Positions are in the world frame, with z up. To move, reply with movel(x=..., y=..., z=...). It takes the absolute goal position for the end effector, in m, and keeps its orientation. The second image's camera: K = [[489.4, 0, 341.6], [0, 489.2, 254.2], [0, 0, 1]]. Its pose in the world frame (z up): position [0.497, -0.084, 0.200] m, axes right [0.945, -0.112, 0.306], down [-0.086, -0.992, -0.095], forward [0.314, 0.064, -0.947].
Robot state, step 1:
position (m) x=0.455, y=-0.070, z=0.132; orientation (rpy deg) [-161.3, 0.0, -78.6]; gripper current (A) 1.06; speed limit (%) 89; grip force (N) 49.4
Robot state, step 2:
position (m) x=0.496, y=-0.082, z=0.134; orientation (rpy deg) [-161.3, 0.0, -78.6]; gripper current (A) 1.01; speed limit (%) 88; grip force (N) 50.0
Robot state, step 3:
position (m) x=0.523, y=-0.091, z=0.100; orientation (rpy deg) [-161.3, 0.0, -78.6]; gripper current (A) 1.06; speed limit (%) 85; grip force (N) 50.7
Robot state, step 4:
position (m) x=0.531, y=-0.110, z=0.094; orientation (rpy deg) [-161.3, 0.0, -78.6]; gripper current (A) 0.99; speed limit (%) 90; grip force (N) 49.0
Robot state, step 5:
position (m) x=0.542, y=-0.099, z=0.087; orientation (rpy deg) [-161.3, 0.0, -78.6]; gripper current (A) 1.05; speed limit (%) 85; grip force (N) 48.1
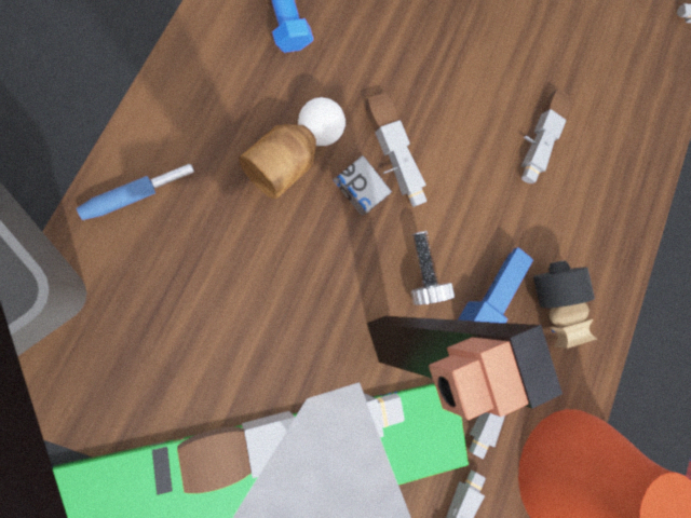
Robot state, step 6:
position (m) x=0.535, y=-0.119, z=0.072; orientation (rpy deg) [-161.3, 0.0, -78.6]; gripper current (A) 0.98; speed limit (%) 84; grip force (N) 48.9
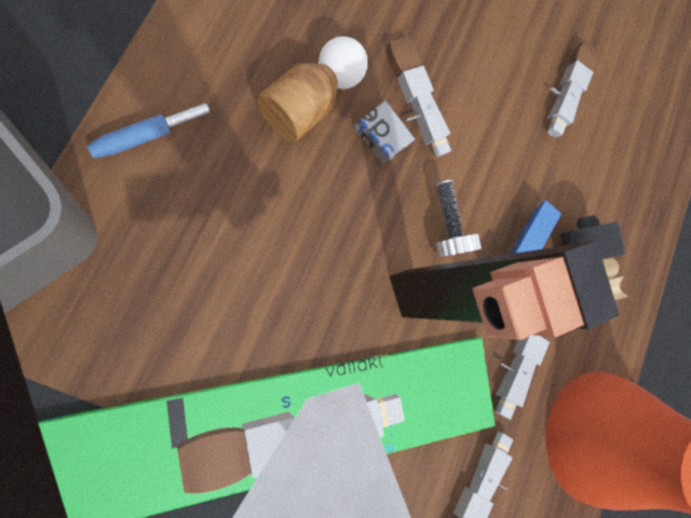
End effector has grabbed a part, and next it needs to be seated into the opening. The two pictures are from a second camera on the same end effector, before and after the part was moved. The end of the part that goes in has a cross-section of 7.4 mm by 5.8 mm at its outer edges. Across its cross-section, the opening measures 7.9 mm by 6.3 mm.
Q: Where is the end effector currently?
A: x=0.535, y=-0.119, z=0.072
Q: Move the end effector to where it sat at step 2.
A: movel(x=0.496, y=-0.082, z=0.134)
